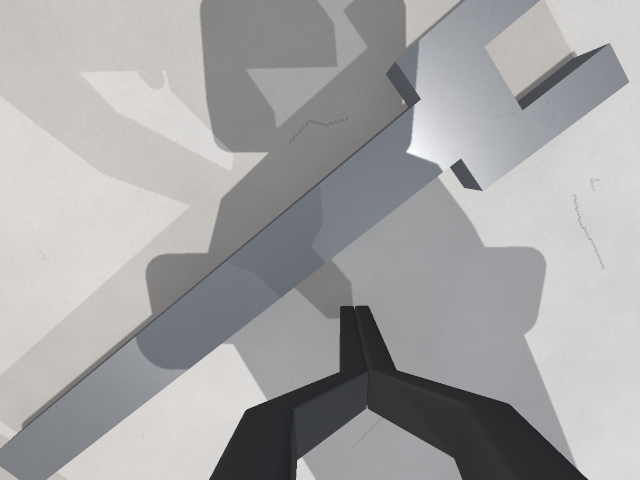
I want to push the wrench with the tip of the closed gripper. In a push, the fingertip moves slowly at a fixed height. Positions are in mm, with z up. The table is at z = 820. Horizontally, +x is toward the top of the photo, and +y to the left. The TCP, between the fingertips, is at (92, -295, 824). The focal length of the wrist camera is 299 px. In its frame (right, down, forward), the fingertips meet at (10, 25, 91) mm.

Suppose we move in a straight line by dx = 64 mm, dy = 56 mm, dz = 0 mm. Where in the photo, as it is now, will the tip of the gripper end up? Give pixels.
(137, 95)

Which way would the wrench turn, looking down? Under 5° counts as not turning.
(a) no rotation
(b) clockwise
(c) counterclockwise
c
